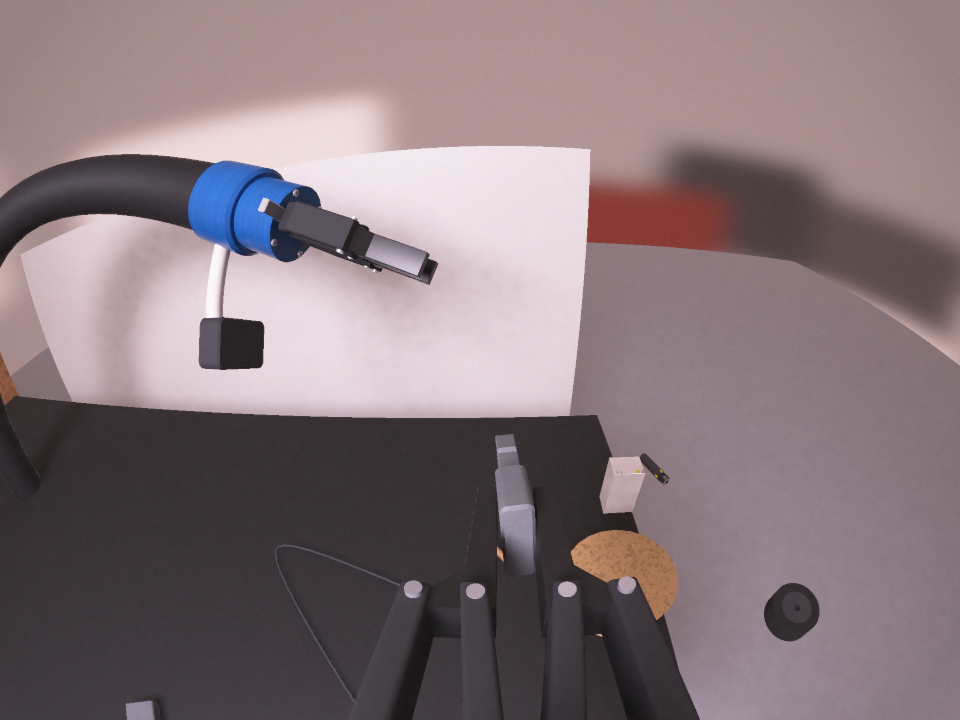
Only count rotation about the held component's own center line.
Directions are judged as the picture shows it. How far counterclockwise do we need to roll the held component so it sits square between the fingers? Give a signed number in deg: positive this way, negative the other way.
-4
